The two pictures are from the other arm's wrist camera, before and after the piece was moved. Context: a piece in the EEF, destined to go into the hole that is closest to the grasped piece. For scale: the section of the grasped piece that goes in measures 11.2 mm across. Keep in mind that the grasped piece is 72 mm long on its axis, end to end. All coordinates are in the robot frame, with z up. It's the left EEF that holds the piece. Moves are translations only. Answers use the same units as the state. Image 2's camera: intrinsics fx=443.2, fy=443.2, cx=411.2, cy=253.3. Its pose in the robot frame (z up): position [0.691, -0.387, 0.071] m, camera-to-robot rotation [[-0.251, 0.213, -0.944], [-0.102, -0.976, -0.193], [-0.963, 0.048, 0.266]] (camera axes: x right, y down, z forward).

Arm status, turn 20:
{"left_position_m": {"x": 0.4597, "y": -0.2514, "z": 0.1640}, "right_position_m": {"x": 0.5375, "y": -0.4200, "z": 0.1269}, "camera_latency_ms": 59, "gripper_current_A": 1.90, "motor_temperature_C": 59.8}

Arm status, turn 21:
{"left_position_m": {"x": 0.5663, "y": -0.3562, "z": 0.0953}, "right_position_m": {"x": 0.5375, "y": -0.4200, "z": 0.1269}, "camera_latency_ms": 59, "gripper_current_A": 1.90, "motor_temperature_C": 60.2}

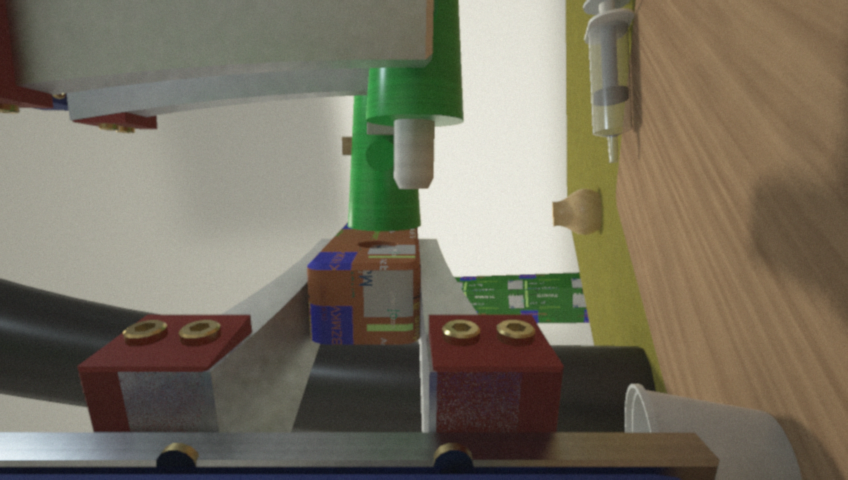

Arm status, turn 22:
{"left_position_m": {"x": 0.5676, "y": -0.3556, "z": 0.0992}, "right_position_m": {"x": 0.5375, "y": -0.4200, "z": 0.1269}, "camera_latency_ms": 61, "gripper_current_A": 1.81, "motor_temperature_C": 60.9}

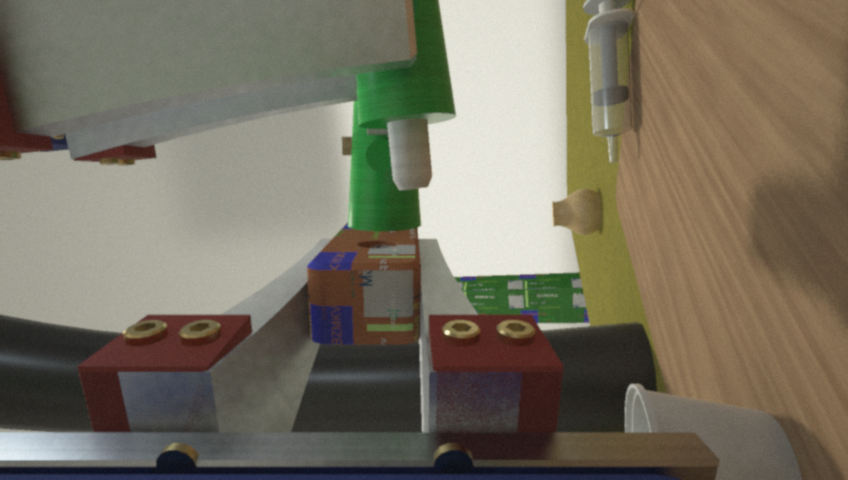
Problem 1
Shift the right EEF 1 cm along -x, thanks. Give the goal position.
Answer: {"x": 0.5275, "y": -0.4200, "z": 0.1269}
